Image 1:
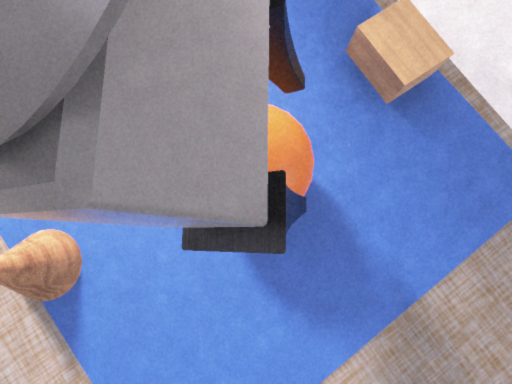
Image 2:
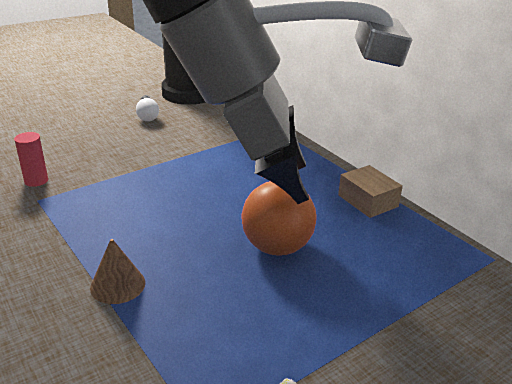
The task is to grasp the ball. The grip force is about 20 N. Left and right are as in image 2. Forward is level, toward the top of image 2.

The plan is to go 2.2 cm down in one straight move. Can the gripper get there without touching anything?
No
